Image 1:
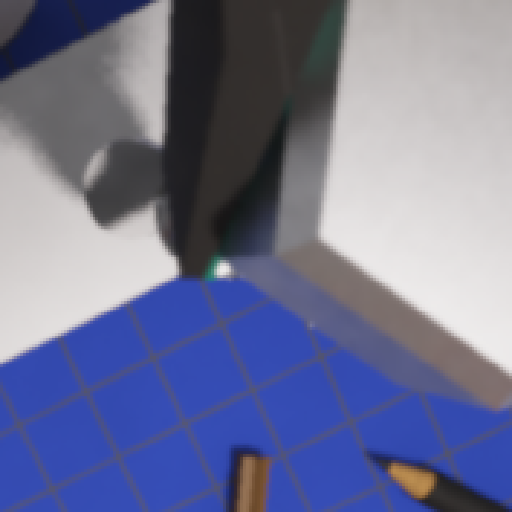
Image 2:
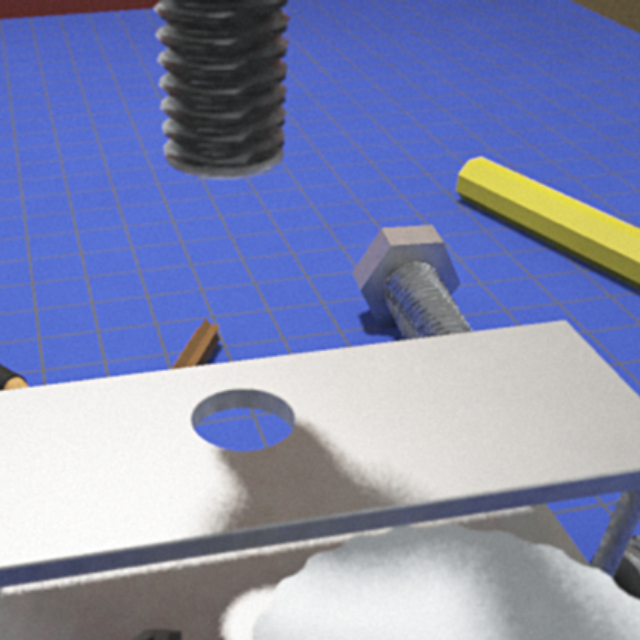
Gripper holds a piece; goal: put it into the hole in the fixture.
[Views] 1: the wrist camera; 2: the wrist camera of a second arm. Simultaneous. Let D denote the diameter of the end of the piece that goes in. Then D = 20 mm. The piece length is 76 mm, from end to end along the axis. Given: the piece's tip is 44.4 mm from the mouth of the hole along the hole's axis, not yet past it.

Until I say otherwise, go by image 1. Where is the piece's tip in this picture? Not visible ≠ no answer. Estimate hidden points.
[217, 212]

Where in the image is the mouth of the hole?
[133, 188]

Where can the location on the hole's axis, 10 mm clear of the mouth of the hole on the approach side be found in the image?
[142, 182]

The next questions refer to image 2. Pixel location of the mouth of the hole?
[242, 418]

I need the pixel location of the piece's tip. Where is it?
[224, 158]

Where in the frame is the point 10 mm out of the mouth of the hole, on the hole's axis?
[243, 373]

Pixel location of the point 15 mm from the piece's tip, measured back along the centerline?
[223, 52]

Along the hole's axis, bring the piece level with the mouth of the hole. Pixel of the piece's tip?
[227, 390]

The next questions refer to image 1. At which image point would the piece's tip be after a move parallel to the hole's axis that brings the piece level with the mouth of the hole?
[158, 231]

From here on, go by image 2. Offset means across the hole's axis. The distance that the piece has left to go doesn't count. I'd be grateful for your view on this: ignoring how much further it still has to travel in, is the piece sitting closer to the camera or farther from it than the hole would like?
farther

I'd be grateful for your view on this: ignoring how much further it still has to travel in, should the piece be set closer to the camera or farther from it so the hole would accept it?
closer

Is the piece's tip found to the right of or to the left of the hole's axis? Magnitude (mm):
Left, 3.0 mm

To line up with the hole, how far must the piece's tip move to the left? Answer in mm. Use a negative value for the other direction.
-3.0

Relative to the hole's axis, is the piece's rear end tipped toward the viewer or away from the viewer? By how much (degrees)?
Away, 1°

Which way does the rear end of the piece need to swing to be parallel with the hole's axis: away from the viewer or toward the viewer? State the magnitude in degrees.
Toward, 1°
